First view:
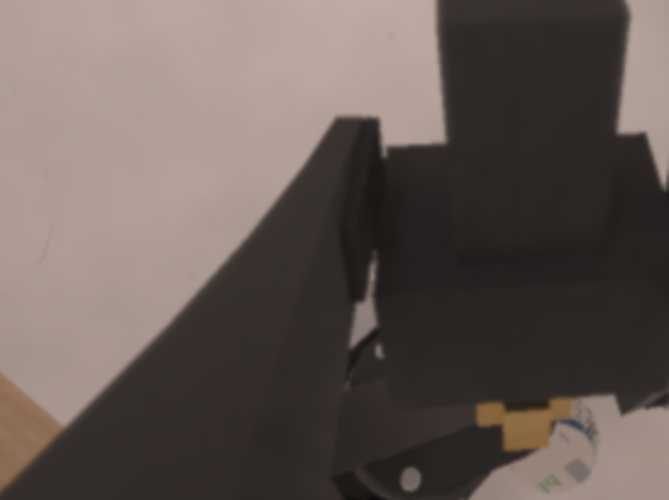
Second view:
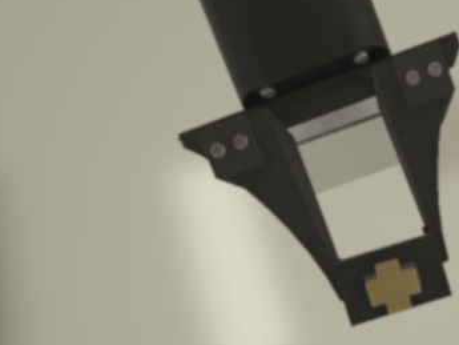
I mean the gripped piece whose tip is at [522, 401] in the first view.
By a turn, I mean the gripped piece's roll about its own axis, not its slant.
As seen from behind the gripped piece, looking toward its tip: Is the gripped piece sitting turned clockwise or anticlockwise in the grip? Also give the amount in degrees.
anticlockwise, 4.1 deg
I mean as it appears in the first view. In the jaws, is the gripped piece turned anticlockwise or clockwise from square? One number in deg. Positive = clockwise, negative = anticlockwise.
-4.1
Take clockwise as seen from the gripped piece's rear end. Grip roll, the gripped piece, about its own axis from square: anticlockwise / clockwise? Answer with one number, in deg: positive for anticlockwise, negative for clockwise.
4.1
